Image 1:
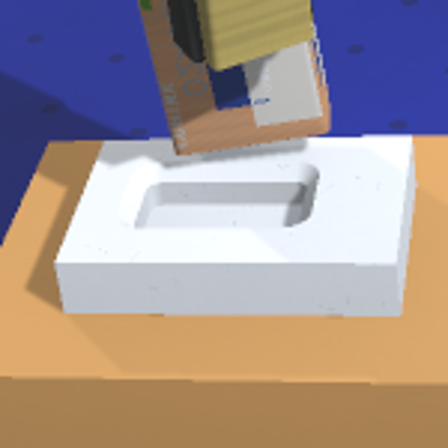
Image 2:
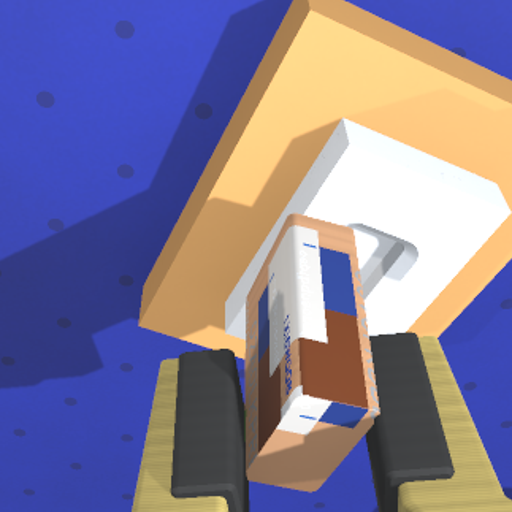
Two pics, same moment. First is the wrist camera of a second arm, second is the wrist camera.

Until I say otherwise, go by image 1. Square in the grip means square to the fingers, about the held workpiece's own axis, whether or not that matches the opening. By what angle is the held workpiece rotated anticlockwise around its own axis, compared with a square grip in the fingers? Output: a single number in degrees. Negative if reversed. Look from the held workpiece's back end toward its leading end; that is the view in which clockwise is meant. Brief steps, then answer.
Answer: Across its leading end, its midline runs from (177, 136) to (329, 113)
Square in the fingers, that would run from (182, 152) to (321, 97)
So it's rolled about 25° clockwise
Answer: -25
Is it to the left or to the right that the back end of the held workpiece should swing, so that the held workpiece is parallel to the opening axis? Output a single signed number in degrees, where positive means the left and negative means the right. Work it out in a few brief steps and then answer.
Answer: Leading end at (252, 124)
10 mm back along its center line: (237, 57)
If it were straight, that would be at (244, 56)
The difference has a component of 6.6 px to the left
At about 8.01 px/mm, that's 6.6 / 8.01 = 0.8 mm
Its back end leans asin(0.8 / 10) = 5° that way, so its leading end points to the right
Answer: -5
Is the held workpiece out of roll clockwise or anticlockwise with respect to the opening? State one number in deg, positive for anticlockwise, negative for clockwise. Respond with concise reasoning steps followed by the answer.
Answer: Across its leading end, its midline runs from (177, 136) to (329, 113)
Matched to the opening, that would run from (178, 131) to (329, 118)
So it's rolled about 7° anticlockwise
Answer: 7
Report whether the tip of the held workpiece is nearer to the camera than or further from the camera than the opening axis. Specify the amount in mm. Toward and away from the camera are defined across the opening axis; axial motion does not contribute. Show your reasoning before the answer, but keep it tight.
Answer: Image 1: leading end at (252, 124), opening at (218, 194)
Image 2: leading end at (297, 267), opening at (345, 287)
Let g be the gap along the axis, d the offset away from image 1's camera, and s the offset to the right in image 1
s ≈ 5.4 mm
In image 1 it looks 8.1 mm out along the axis: 0.84 g + 0.54 d - 0.01 s = 8.1
In image 2 it looks -6.3 mm across the axis (right is positive): -0.9 d + 0.43 s = -6.3
Solving: g = 3.5 mm, d = 9.6 mm
Answer: Further, 9.6 mm
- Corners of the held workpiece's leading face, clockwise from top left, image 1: (179, 116), (329, 93), (330, 133), (174, 157)
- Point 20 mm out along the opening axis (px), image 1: (198, 53)
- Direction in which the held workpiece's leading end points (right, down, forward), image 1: [0.21, 0.88, 0.43]
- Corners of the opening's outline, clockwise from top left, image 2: (349, 229), (410, 253), (341, 337), (284, 318)
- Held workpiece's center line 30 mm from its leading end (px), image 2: (307, 446)
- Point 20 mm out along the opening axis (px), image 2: (364, 385)
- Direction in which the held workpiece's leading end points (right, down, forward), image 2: [0.03, -0.69, 0.72]
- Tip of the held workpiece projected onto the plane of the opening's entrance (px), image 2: (295, 252)
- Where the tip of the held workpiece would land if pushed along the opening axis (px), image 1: (255, 147)
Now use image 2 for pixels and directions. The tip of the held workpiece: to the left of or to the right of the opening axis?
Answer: Left
